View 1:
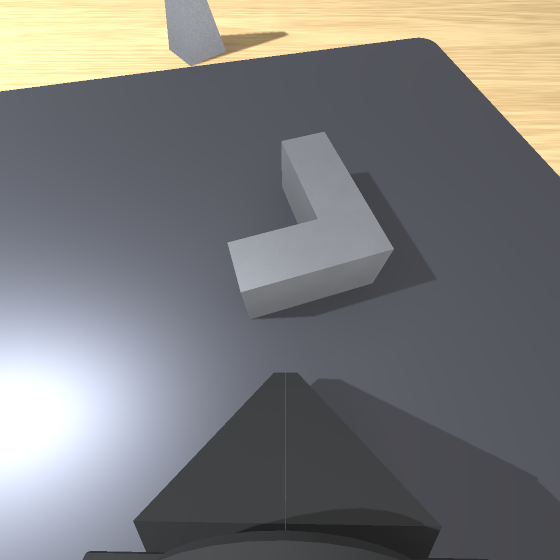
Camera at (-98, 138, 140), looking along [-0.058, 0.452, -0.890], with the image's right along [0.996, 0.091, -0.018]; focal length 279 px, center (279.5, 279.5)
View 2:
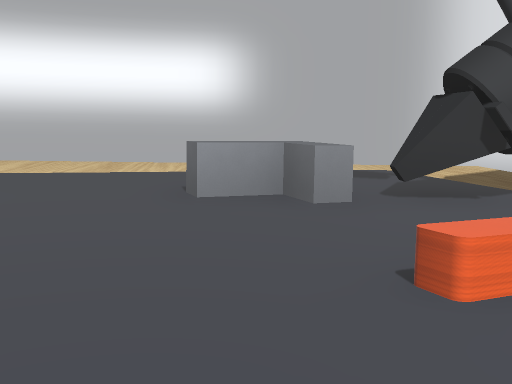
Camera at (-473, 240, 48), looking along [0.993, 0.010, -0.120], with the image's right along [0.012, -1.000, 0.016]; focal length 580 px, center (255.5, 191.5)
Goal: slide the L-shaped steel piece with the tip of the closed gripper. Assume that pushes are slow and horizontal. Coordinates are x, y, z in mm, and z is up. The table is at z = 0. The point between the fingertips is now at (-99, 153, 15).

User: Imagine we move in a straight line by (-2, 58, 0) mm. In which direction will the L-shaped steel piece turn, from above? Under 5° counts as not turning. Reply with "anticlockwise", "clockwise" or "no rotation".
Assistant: clockwise
